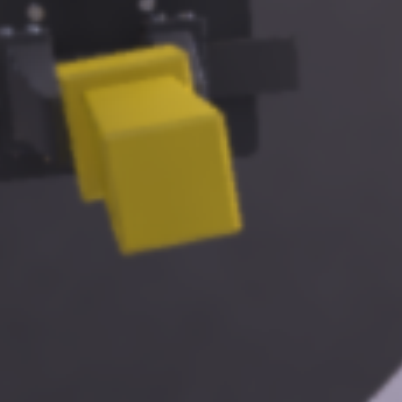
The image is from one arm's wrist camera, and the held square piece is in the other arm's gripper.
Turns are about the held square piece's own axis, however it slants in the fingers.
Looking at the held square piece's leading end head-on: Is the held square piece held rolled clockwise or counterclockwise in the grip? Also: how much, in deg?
counterclockwise, 5.1 degrees

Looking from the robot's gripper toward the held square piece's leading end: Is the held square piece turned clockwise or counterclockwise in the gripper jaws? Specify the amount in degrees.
clockwise, 5.1 degrees

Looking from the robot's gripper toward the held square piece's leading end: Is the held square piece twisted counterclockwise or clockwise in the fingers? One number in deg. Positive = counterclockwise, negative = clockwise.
-5.1

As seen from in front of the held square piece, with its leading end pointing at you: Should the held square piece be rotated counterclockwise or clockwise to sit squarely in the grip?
clockwise
